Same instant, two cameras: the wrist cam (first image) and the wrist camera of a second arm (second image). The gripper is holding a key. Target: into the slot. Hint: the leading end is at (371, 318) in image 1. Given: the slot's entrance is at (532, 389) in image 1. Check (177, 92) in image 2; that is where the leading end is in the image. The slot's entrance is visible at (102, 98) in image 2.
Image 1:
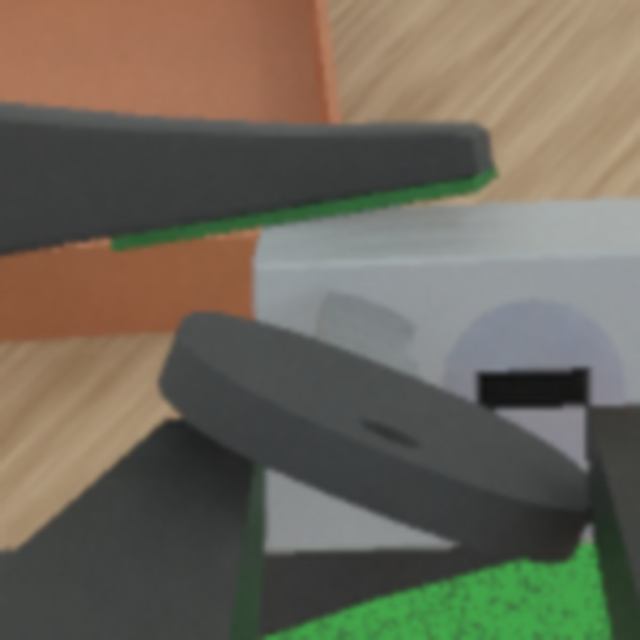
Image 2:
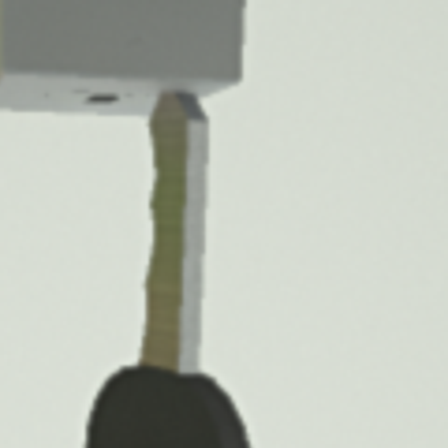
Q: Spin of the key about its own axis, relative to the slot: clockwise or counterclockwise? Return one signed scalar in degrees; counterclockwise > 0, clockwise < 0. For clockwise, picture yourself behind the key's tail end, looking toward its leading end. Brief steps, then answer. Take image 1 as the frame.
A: Across its leading end, its midline runs from (356, 313) to (385, 324)
Matched to the slot, that would run from (355, 319) to (387, 318)
So it's rolled about 24° clockwise
=> -24

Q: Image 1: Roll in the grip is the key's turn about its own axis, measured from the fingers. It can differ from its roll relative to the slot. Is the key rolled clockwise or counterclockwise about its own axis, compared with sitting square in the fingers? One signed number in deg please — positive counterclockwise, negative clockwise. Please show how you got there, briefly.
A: Across its leading end, its midline runs from (356, 313) to (385, 324)
Square in the fingers, that would run from (355, 319) to (387, 318)
So it's rolled about 24° clockwise
=> -24

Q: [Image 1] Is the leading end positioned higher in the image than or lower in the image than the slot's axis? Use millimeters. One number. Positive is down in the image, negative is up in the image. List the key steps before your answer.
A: Leading end at (371, 318), slot at (532, 389)
Gap along the axis ≈ 0.2 mm
Pushed straight in, it lands at (371, 318)
Its miss has a component of 68.3 px up in the image
Scale that way ≈ 12.56 px/mm
Offset = 68.3 / 12.56 = 5.4 mm
=> -5.4

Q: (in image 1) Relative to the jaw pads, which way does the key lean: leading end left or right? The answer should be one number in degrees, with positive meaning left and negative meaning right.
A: 1
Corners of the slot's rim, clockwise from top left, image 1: (475, 371), (589, 367), (590, 407), (476, 411)
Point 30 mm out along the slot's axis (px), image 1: (562, 477)
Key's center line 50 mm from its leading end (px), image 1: (378, 458)
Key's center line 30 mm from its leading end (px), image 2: (166, 380)
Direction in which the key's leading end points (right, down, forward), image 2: [0.03, -0.98, -0.21]
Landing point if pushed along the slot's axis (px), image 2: (177, 91)
